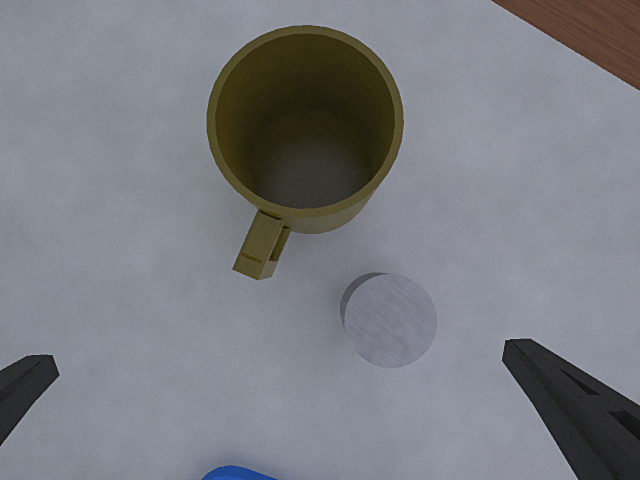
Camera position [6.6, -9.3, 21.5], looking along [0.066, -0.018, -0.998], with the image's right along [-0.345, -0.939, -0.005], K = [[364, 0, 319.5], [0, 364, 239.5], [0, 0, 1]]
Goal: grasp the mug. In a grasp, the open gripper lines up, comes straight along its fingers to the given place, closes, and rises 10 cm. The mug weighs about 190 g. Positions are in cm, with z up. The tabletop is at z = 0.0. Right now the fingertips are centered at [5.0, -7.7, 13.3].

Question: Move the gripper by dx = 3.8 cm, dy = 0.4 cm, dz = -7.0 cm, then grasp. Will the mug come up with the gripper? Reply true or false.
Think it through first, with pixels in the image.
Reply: Open fingertips: [143, 234] and [377, 226]
Their height above the table: 6.3 cm
Way in: clear.
The fingers overlap it by 0.1 cm from their tips.
They meet a corner or a slope.
That's too steep for friction to hold.
Answer: false
